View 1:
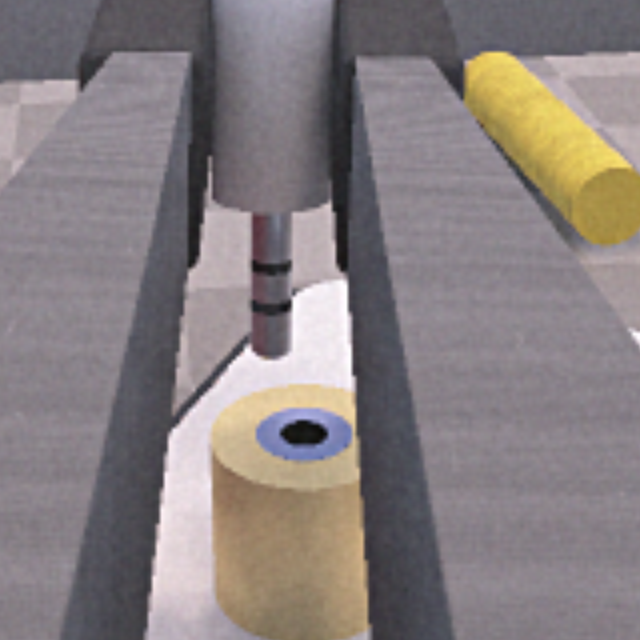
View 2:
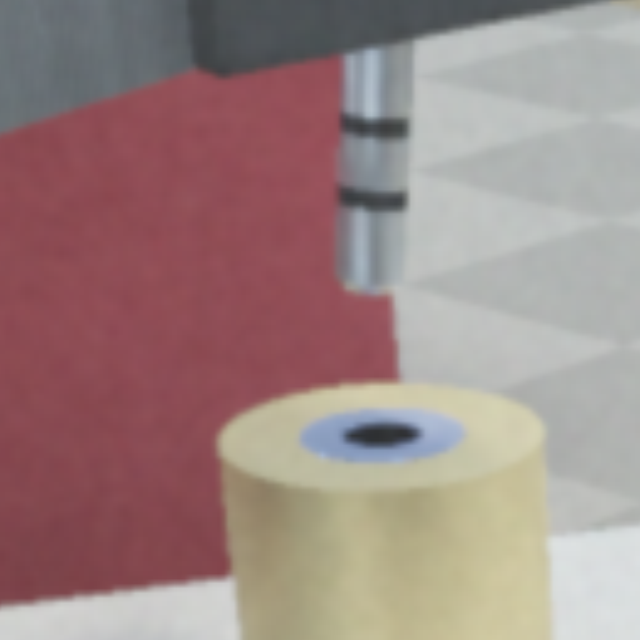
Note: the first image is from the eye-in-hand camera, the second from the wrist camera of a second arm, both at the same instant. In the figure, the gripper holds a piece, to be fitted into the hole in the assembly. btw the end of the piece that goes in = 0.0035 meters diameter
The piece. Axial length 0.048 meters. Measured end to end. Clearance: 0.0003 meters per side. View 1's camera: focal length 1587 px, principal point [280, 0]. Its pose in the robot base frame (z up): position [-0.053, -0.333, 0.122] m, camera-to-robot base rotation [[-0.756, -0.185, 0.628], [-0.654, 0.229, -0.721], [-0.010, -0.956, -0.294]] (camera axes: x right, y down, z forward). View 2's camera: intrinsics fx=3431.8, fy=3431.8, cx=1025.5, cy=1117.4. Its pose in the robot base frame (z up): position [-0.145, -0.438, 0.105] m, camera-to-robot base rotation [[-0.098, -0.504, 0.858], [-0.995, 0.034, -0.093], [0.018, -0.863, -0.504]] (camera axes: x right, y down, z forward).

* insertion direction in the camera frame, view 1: [0.01, 0.96, 0.29]
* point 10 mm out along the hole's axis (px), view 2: [366, 238]
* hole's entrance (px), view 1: [304, 433]
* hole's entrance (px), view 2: [382, 435]
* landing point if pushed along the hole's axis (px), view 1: [272, 422]
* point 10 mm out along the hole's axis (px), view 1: [303, 329]

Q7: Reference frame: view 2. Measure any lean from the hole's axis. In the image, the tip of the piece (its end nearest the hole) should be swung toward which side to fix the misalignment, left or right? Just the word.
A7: right

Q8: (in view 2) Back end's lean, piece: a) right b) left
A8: a
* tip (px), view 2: [368, 288]

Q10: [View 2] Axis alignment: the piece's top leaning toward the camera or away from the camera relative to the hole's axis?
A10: away

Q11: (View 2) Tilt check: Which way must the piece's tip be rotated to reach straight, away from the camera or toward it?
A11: The tip must be rotated 4° away from the camera.
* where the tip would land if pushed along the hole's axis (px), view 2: [378, 413]
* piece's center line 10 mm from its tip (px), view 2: [377, 84]
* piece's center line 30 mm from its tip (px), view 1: [272, 8]
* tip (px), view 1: [271, 354]

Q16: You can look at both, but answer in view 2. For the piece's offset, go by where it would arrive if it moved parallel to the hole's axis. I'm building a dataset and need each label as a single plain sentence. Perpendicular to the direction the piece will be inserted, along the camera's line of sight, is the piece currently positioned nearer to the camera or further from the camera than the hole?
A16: It is positioned further from the camera.

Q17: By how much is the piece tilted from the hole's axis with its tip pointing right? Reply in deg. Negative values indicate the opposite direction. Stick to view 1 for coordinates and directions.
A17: -1

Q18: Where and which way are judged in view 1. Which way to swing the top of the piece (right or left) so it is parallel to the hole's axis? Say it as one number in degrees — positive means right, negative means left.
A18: -1
